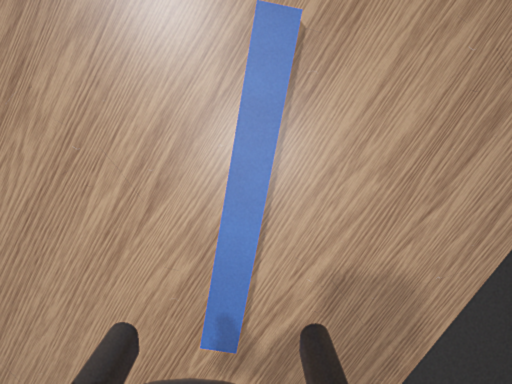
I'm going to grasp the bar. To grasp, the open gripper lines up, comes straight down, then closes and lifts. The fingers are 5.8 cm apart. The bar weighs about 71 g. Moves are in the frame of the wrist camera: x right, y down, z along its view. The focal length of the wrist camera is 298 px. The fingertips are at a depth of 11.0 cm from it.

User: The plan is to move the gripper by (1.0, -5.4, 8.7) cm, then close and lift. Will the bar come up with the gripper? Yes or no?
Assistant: Yes

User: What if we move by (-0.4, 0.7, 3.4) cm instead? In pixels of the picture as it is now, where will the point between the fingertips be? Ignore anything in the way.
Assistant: (221, 320)

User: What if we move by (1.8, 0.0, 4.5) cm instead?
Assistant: (266, 296)
